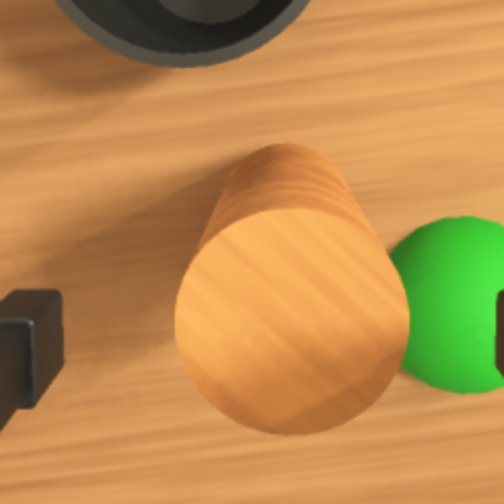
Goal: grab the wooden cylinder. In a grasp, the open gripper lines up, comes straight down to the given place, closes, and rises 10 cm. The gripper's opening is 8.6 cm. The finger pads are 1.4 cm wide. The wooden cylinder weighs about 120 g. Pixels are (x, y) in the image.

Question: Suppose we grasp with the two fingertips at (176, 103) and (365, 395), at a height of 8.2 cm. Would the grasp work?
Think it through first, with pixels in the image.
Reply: Way in: clear.
The fingers overlap it by 3.7 cm from their tips.
Width at the pads: 4.6 cm
Once gripped, the pads press on it head-on.
Weight: about 120 g
Center of mass: (287, 248), 0.1 cm horizontally from the middle of where it's gripped
The pads can hold that.
Answer: Yes
